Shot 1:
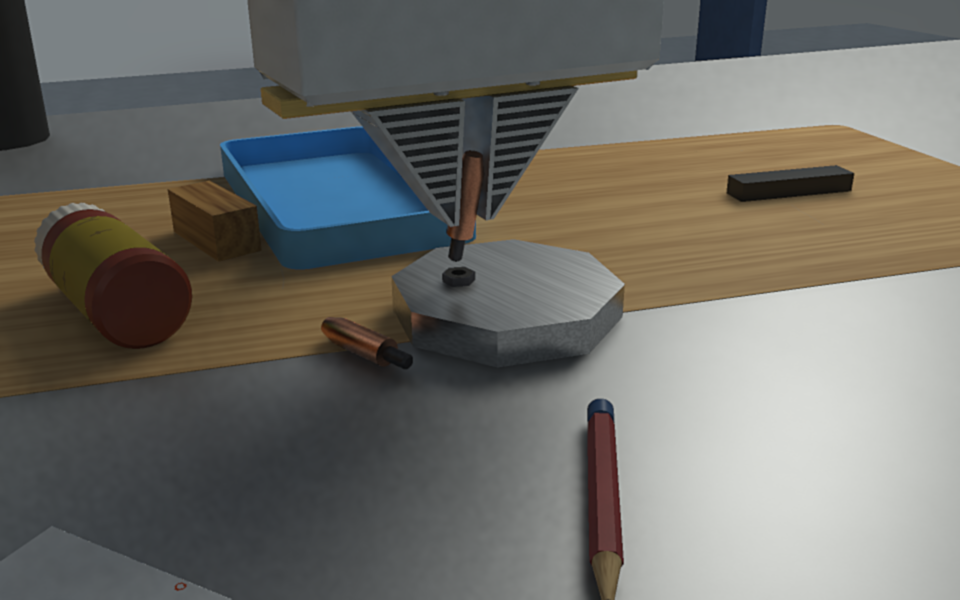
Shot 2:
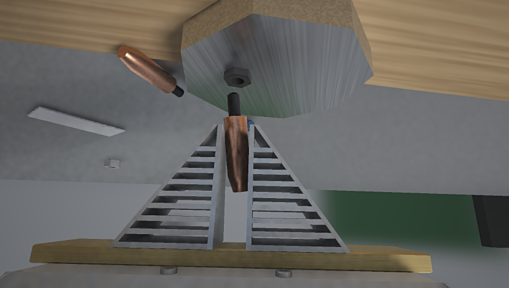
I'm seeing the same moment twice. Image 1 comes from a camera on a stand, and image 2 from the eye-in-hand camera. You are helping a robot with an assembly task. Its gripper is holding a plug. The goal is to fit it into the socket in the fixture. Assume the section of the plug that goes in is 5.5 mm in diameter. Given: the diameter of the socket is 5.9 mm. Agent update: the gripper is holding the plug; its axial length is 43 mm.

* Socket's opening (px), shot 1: [458, 272]
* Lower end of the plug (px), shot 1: [454, 259]
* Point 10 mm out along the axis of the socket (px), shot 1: [458, 247]
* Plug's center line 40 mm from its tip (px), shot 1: [472, 161]
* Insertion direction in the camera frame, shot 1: [0.01, 0.91, 0.41]
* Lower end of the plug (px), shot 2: [233, 93]
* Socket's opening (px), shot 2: [237, 81]
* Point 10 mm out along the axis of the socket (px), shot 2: [236, 101]
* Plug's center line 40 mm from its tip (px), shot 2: [240, 184]
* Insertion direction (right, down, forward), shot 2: [0.02, -0.97, 0.26]
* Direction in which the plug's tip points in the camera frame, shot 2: [-0.08, -0.99, 0.07]
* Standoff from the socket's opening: 5.9 mm
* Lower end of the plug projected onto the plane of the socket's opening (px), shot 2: [233, 81]
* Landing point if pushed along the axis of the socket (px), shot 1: [455, 273]

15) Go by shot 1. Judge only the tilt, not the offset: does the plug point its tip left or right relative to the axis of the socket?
Left

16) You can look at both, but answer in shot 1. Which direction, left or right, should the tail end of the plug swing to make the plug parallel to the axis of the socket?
Left

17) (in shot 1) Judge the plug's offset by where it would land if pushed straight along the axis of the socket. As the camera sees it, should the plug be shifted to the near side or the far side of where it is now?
the far side

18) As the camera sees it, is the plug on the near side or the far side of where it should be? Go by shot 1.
the near side

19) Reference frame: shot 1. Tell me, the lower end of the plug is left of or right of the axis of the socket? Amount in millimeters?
Left, 1.4 mm

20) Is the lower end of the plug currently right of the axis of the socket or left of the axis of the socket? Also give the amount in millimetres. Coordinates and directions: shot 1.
Left, 1.4 mm

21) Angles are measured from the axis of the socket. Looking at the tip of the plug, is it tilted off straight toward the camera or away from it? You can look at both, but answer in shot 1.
Away

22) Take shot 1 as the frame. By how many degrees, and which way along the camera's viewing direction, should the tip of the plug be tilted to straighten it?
7° toward the camera
